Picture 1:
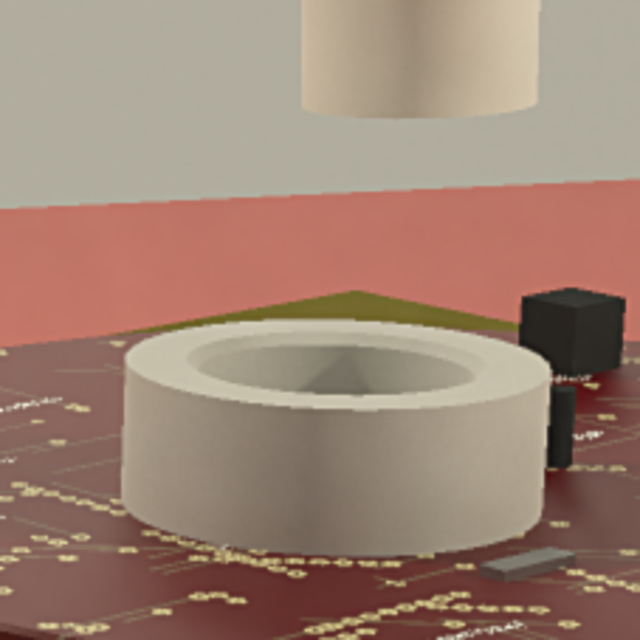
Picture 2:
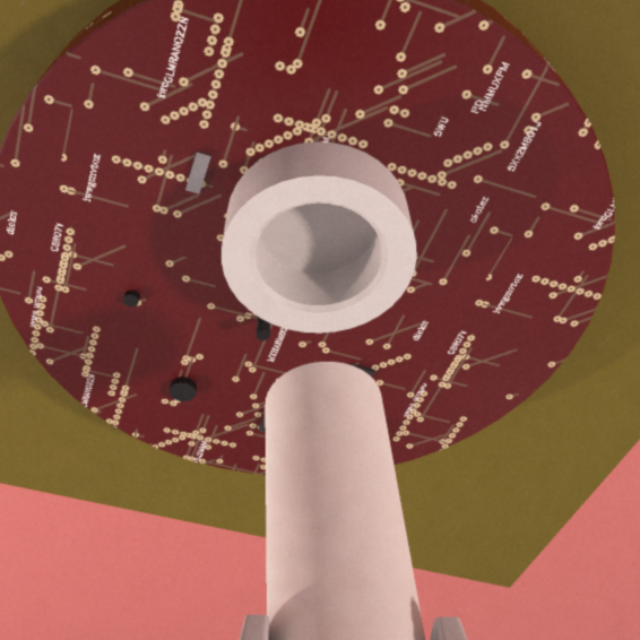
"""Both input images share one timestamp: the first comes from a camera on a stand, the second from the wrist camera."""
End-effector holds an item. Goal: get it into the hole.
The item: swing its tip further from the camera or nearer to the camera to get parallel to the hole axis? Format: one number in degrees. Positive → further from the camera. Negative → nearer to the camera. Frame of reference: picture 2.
0
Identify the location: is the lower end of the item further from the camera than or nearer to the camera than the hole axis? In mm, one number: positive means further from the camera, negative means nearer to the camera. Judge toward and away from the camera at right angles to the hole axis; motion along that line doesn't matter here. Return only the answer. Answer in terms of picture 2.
18.7
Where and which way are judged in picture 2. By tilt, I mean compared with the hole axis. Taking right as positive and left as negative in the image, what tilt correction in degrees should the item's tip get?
3°
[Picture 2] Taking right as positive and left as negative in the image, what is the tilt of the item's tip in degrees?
-3°
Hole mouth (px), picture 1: x=336, y=362
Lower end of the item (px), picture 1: x=418, y=103
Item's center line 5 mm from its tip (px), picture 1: x=419, y=53
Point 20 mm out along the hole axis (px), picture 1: x=346, y=160
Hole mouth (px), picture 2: x=318, y=259
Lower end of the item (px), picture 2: x=323, y=403
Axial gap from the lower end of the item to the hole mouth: 23.0 mm
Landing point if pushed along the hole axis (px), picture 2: x=320, y=326
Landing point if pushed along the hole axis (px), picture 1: x=405, y=328
